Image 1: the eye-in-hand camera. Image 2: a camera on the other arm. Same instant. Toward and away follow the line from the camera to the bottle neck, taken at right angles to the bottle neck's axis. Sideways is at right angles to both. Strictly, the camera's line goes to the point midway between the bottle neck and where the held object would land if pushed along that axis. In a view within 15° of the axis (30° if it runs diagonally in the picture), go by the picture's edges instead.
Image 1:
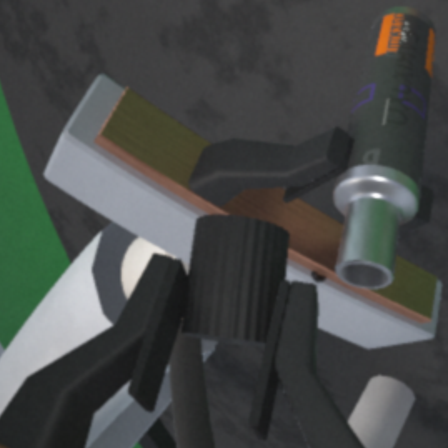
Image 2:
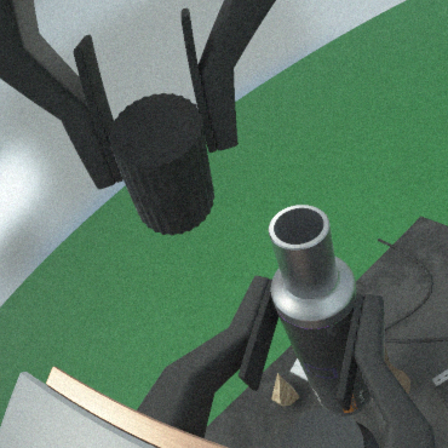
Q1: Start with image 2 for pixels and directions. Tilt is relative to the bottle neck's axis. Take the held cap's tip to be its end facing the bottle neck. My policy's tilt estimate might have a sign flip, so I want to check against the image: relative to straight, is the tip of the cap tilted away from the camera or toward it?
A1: The tip is tilted away from the camera.
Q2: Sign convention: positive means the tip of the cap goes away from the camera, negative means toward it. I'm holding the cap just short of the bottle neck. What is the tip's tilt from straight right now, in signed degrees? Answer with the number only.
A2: 17
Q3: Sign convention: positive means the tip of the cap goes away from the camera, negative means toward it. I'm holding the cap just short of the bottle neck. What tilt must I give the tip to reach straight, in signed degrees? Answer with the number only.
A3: -17
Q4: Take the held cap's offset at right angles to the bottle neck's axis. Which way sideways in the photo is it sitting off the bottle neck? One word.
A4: left
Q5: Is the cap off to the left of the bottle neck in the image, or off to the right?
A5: It's off to the left.
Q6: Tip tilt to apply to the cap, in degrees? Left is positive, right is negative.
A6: -5°
